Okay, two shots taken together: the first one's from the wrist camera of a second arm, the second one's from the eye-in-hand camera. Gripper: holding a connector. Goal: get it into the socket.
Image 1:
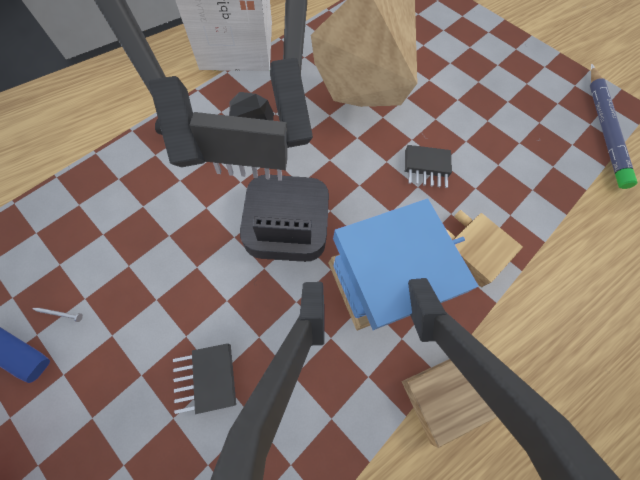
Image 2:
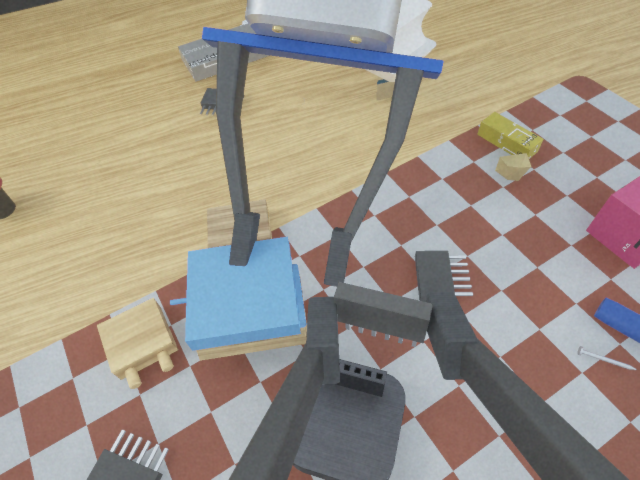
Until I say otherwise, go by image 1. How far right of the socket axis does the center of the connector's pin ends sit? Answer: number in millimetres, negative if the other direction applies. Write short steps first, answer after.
Bottom at (249, 175), socket at (282, 223)
Gap along the axis ≈ 44.3 mm
Pushed straight in, it lands at (262, 222)
Its miss has a component of 19.3 px left
Scale that way ≈ 1.86 px/mm
Offset = 19.3 / 1.86 = 10.4 mm
Final answer: -10.4
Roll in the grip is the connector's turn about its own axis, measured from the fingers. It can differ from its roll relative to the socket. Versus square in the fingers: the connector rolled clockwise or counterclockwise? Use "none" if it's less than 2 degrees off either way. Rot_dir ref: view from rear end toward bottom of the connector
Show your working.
Across its bottom, its midline runs from (217, 172) to (281, 179)
Square in the fingers, that would run from (217, 181) to (281, 170)
So it's rolled about 19° clockwise
Final answer: clockwise
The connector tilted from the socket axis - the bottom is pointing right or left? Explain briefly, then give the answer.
Bottom at (249, 175)
30 mm back along its center line: (238, 124)
If it were straight, that would be at (235, 125)
The difference has a component of 3.0 px right
At about 3.02 px/mm, that's 3.0 / 3.02 = 1.0 mm
Its rear end leans asin(1.0 / 30) = 2° that way, so its bottom points left
Final answer: left
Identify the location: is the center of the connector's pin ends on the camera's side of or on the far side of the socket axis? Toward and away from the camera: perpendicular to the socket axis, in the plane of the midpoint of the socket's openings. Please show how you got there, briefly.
Image 1: bottom at (249, 175), socket at (282, 223)
Image 2: bottom at (380, 336), socket at (352, 368)
Let g be the gap along the axis, d the offset away from image 1's camera, and s the offset to the right in image 1
s ≈ -10.4 mm
In image 1 it looks 21.5 mm out along the axis: 0.44 g + 0.9 d + 0.06 s = 21.5
In image 2 it looks 12.2 mm out along the axis: 0.33 g - 0.94 d - 0.06 s = 12.2
Solving: g = 43.9 mm, d = 3.1 mm
Final answer: far side
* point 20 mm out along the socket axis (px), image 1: (279, 205)
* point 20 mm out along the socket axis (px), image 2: (352, 352)
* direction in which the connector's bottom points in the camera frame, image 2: [0.09, 0.56, 0.82]
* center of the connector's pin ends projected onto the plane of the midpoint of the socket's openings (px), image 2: (375, 374)
